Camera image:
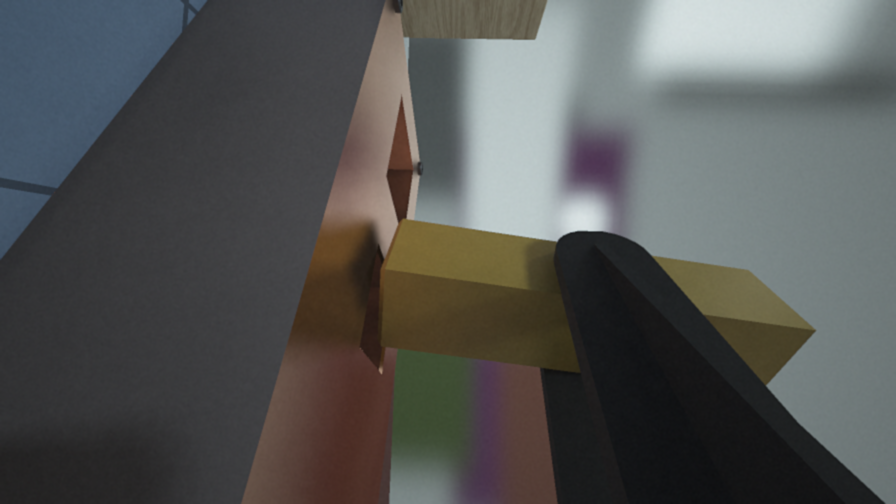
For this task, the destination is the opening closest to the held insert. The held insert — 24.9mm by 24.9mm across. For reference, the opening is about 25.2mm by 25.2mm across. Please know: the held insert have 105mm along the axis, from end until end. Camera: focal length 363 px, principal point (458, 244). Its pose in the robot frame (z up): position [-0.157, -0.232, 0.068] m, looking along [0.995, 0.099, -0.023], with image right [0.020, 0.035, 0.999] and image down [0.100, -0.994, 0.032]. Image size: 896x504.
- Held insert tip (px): (388, 279)
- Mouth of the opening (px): (380, 311)
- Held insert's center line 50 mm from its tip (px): (567, 304)
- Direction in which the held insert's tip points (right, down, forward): [-0.99, -0.14, -0.05]
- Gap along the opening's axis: 1.6 mm
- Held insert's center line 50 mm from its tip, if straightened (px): (573, 285)
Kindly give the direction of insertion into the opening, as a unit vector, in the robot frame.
[0.00, 0.00, -1.00]
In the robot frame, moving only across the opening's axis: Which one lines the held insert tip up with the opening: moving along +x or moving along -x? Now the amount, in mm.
-x, 0.3 mm
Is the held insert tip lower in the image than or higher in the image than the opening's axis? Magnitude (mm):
Higher, 8.7 mm
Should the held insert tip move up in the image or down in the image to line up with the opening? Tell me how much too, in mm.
Down, 8.7 mm
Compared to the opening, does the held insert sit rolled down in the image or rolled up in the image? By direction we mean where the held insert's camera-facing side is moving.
Up
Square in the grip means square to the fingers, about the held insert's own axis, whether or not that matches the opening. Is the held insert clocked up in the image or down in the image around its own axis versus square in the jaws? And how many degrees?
0°
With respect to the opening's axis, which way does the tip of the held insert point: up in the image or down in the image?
Up
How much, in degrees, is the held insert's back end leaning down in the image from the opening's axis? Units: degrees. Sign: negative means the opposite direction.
6
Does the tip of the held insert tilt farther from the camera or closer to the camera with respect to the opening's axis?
Closer
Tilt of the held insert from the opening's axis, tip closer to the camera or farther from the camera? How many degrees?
Closer, 5°
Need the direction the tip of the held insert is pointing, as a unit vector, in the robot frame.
[-0.08, 0.11, -0.99]
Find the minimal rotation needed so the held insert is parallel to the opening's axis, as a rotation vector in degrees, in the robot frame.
[-6, -5, 0]
